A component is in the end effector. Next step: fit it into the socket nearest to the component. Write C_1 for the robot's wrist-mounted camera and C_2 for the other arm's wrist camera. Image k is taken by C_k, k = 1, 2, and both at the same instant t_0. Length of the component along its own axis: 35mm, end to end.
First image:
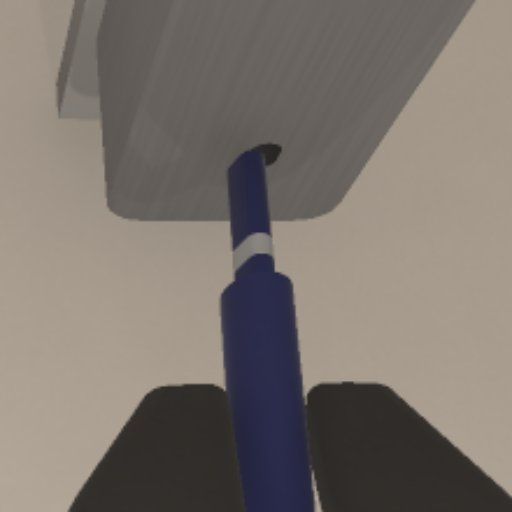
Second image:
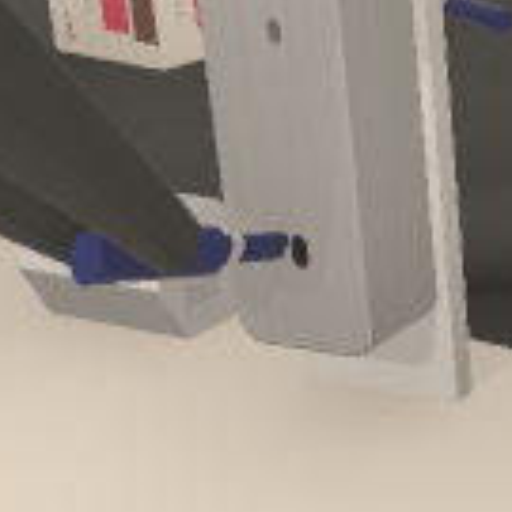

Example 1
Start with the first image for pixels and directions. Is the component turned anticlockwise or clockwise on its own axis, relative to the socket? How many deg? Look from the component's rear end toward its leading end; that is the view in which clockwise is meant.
Clockwise, 23°

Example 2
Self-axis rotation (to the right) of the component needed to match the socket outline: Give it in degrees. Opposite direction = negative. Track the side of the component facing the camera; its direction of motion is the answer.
-23

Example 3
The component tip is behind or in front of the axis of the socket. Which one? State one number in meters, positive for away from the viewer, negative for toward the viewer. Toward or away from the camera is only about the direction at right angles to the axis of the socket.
-0.002

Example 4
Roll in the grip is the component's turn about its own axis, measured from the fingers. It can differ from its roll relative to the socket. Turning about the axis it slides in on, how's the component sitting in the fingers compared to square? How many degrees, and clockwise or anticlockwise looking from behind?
31 degrees clockwise

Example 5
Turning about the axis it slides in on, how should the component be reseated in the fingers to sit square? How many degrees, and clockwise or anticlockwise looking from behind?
31 degrees anticlockwise

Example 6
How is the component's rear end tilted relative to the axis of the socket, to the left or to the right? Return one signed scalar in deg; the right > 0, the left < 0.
-1

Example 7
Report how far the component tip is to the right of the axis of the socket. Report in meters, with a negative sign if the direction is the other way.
-0.002

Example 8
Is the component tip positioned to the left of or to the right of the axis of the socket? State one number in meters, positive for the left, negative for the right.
+0.002

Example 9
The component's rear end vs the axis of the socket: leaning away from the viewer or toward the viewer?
Toward

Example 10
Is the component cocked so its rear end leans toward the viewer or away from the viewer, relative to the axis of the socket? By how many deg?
Toward, 15°
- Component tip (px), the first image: [245, 164]
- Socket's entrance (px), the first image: [263, 155]
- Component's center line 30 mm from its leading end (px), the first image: [271, 484]
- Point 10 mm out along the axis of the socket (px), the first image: [275, 266]
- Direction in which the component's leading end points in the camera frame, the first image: [0.01, -0.81, 0.59]
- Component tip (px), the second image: [281, 245]
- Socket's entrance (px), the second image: [299, 252]
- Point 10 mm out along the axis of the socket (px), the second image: [254, 276]
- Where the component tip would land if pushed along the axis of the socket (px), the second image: [286, 242]
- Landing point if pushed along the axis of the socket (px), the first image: [243, 150]
